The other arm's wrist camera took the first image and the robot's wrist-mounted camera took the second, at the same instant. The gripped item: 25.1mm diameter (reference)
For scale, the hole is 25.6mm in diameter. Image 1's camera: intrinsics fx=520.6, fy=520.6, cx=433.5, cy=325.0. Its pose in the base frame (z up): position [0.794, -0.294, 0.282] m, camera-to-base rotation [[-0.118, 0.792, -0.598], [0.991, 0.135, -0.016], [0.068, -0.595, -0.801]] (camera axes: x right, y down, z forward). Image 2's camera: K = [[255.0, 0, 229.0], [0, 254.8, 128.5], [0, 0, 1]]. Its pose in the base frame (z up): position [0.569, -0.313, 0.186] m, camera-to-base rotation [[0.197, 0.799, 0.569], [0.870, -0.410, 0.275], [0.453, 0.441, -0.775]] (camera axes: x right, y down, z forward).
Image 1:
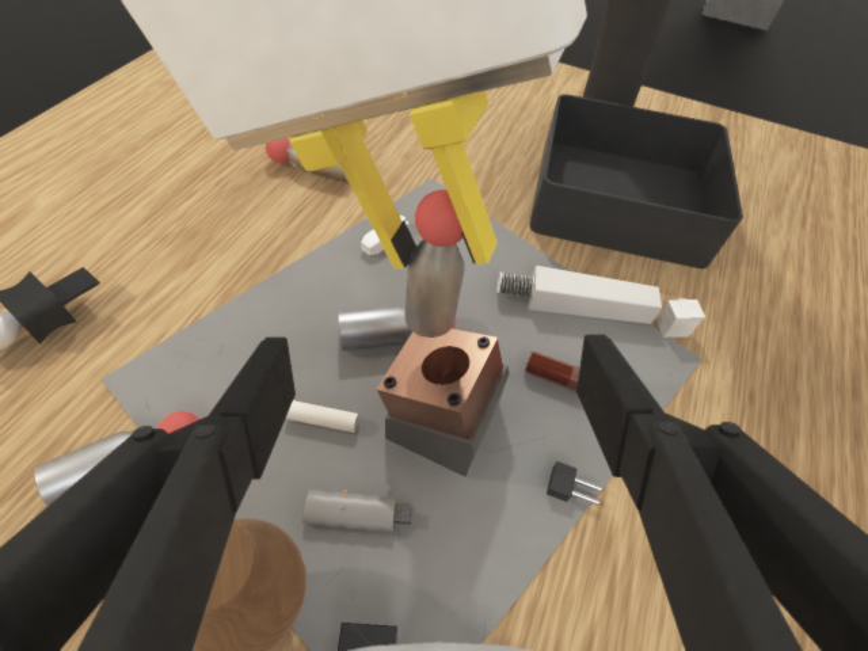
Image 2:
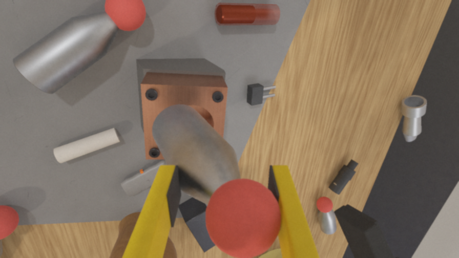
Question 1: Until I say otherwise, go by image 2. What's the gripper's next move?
Tilt the gripped item's tail end 19° to the left, pivoting on its leading end. Move the gripped item 8.1 mm to the right and 9.9 mm further from the camera. Then push it straight in.
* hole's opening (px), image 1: (445, 364)
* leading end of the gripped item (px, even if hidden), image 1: (429, 317)
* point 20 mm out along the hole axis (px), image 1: (437, 338)
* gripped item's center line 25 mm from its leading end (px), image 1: (434, 284)
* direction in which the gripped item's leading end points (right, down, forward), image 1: [-0.09, 0.61, 0.79]
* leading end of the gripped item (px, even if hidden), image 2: (177, 127)
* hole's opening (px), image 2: (192, 125)
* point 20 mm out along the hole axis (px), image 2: (193, 141)
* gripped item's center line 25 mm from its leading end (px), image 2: (195, 152)
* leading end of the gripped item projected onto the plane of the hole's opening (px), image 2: (178, 109)
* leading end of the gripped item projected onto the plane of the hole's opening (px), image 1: (439, 347)

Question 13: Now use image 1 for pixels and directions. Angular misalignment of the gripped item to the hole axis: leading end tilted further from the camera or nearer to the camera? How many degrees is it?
11° further

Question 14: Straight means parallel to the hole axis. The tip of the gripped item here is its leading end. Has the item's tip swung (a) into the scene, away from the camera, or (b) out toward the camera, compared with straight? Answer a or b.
a
